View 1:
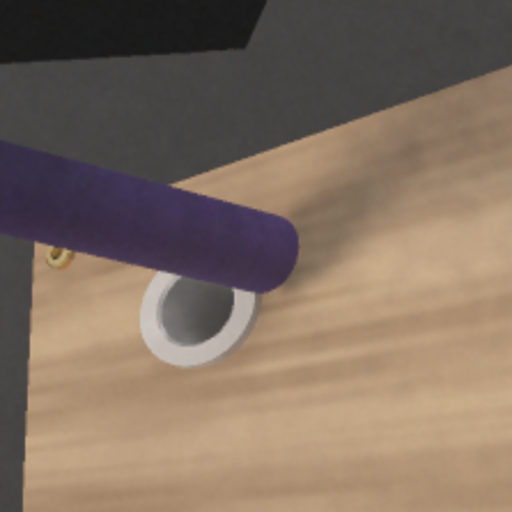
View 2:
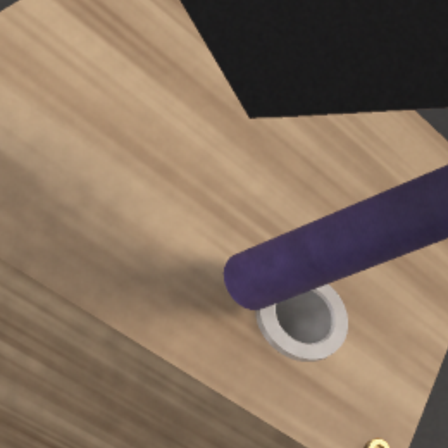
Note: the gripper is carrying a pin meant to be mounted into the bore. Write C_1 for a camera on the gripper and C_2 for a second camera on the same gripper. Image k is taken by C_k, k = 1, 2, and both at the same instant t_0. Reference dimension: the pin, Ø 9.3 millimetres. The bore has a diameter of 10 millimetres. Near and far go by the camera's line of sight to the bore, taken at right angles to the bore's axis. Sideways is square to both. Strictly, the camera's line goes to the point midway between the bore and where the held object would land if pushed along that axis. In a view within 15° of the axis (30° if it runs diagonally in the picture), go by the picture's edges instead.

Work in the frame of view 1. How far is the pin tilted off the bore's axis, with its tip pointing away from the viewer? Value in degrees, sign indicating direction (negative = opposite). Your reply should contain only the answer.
-7
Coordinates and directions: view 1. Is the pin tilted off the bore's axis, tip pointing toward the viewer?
yes
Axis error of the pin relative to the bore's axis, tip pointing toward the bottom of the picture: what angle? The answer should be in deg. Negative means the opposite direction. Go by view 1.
-13
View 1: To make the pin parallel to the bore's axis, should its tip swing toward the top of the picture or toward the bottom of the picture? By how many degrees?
down, 13 deg
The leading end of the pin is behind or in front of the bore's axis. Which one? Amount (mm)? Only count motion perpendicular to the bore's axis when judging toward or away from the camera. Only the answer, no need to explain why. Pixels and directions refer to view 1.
in front, 6.1 mm
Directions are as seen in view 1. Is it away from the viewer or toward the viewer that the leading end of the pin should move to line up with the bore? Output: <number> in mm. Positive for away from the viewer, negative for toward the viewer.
6.1
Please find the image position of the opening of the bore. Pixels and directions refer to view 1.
[194, 305]
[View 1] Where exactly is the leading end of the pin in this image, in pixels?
[265, 254]
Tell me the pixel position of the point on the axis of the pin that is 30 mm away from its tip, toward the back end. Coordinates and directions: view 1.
[51, 200]
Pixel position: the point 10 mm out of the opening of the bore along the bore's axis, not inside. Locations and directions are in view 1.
[145, 279]
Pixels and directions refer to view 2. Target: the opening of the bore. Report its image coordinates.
[305, 314]
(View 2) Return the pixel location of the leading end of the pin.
[249, 281]
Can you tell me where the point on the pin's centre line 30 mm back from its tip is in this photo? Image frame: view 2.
[404, 219]
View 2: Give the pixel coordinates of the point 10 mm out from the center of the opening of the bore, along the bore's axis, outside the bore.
[339, 291]
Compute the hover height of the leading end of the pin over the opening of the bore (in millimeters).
2.6 mm
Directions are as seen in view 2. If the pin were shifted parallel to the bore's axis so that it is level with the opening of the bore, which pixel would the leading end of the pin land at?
[241, 287]
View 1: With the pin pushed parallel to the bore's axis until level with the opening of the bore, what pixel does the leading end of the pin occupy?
[277, 261]
